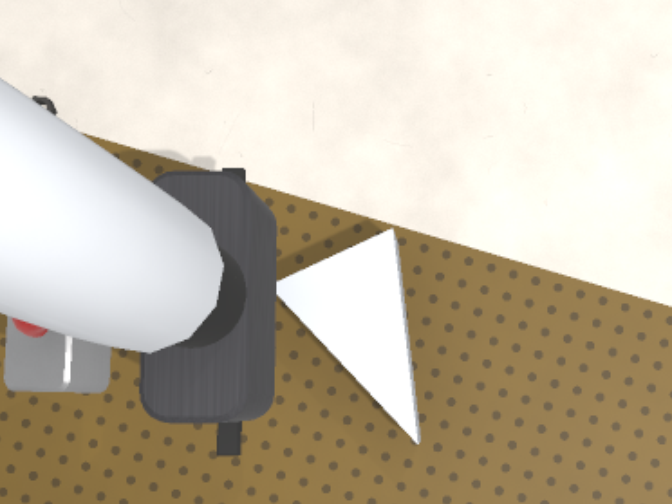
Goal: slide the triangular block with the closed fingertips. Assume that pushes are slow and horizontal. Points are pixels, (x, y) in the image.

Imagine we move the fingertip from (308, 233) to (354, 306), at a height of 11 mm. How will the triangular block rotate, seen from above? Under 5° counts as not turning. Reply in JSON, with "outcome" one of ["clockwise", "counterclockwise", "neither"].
{"outcome": "neither"}
